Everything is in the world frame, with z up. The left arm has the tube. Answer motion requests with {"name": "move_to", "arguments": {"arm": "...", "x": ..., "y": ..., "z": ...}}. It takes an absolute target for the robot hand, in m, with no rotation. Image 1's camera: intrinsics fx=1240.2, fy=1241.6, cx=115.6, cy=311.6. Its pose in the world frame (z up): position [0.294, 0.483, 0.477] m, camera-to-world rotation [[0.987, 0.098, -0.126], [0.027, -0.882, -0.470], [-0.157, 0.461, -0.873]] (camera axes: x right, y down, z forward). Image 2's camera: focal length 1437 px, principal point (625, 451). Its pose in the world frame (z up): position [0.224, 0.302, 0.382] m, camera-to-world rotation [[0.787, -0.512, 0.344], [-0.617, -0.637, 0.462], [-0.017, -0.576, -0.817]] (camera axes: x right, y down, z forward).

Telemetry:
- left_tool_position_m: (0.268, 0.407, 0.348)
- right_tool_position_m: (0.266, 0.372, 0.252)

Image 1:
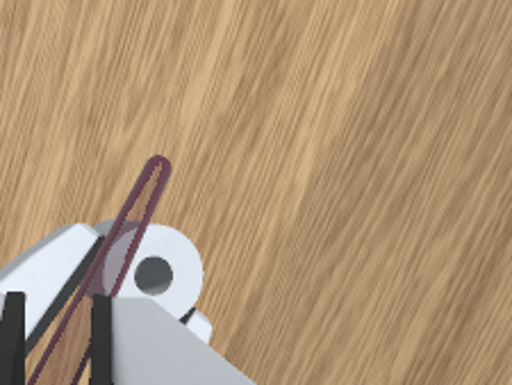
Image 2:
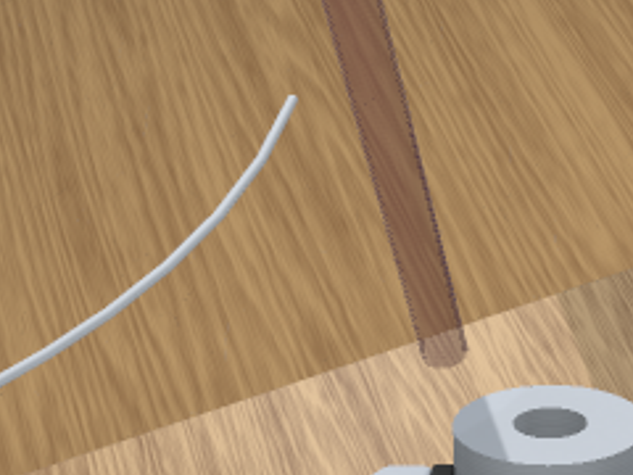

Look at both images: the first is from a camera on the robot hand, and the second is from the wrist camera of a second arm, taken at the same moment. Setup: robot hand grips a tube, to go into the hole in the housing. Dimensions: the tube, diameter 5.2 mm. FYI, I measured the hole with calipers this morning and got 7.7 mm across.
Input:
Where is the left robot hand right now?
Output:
(0.268, 0.407, 0.348)
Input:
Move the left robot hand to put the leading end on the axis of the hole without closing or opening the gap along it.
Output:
{"name": "move_to", "arguments": {"arm": "left", "x": 0.269, "y": 0.388, "z": 0.356}}
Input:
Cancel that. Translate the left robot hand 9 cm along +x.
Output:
{"name": "move_to", "arguments": {"arm": "left", "x": 0.358, "y": 0.407, "z": 0.348}}
